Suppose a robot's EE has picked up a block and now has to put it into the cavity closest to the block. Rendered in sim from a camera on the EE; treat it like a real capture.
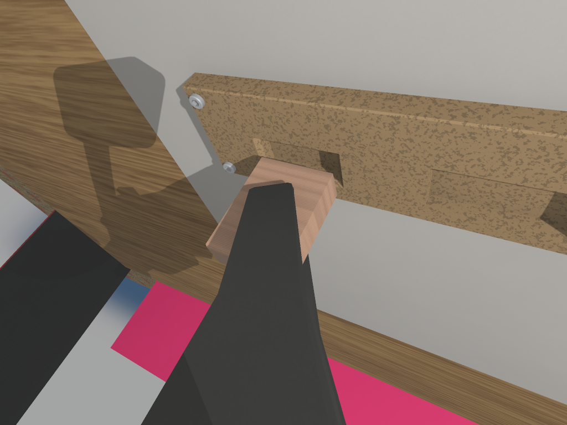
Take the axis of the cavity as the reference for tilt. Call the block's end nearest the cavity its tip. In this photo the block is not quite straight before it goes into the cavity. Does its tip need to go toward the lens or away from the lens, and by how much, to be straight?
Away from the lens, 2°
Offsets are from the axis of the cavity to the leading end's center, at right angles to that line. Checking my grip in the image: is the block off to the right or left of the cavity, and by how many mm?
Right, 3.1 mm
